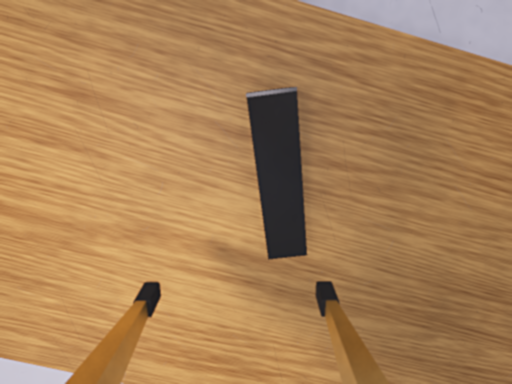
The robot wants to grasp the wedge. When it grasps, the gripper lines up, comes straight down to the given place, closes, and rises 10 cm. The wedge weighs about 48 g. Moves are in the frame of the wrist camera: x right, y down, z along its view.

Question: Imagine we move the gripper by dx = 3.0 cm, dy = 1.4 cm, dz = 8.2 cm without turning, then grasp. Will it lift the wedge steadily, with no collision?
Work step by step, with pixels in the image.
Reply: Open fingertips: [232, 276] and [336, 276]
Their height above the table: 0.7 cm
Way in: clear.
Between the pads: nothing. They close 2.7 cm to the side of it.
Answer: No

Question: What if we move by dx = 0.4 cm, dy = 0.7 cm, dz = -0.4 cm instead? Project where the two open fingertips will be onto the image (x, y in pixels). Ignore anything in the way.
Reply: [167, 306] and [326, 306]

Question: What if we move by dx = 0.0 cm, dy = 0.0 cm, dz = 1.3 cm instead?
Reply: [167, 282] and [311, 281]

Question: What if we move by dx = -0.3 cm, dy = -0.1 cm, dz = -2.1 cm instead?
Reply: [140, 301] and [317, 300]

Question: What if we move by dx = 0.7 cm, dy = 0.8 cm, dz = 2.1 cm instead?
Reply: [184, 293] and [321, 292]
